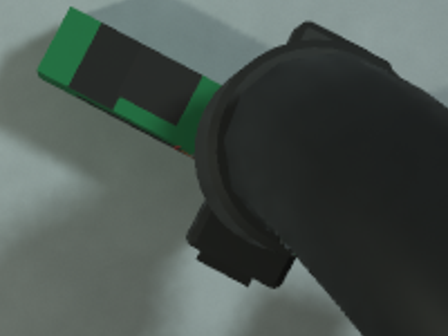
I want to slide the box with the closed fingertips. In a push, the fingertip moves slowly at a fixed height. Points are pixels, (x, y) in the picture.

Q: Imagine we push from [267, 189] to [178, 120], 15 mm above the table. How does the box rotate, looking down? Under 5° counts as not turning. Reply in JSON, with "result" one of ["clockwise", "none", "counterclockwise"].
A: {"result": "none"}

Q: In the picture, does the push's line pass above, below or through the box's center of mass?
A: Through it

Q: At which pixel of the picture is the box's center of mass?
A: [139, 87]

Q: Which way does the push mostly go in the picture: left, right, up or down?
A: left
